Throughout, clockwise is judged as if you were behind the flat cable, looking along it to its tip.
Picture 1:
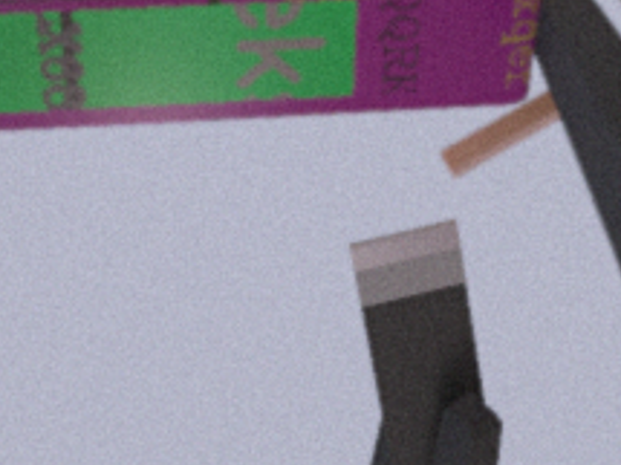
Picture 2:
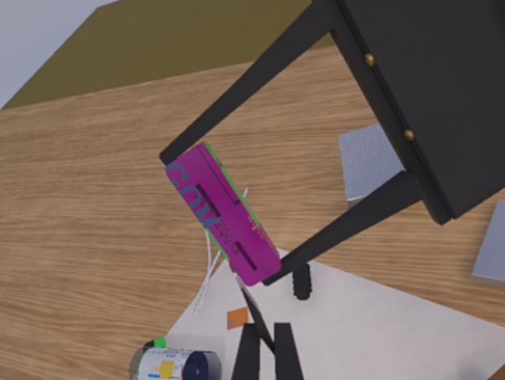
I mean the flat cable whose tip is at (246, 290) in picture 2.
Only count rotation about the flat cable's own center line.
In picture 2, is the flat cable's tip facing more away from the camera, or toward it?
Away
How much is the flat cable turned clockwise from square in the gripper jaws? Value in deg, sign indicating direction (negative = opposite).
-29
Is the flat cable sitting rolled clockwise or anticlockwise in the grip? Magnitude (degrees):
Anticlockwise, 29°
